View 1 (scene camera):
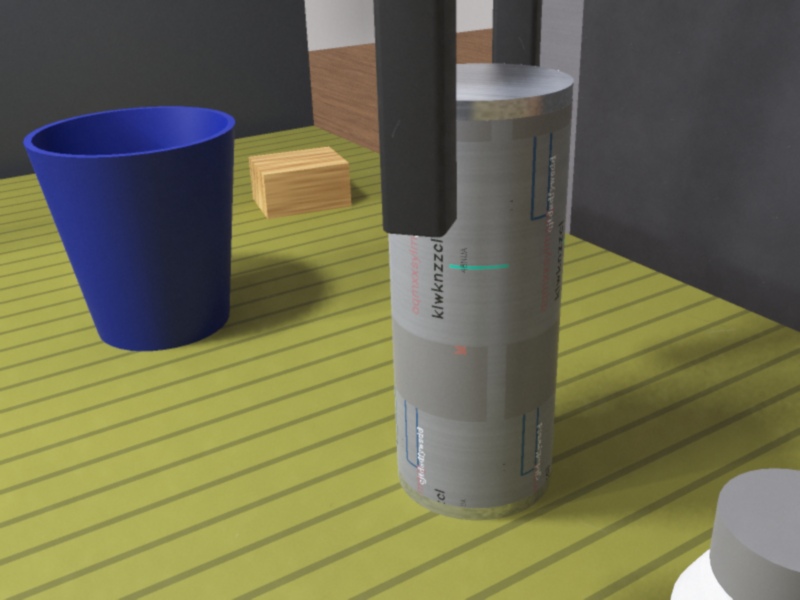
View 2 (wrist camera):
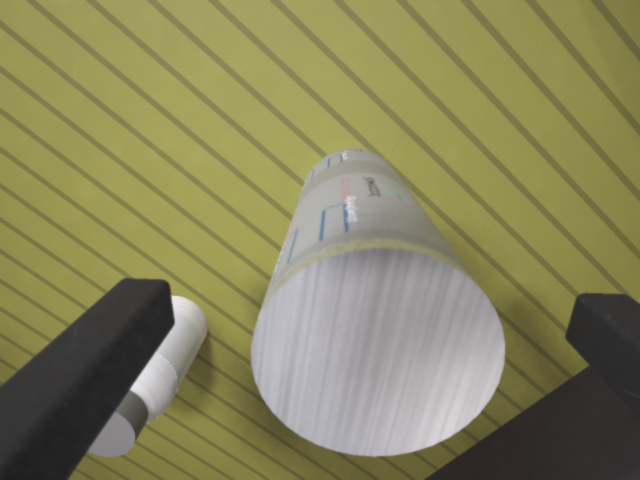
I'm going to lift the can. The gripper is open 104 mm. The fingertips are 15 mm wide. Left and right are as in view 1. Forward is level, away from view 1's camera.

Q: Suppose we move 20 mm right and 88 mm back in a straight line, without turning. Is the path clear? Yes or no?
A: No
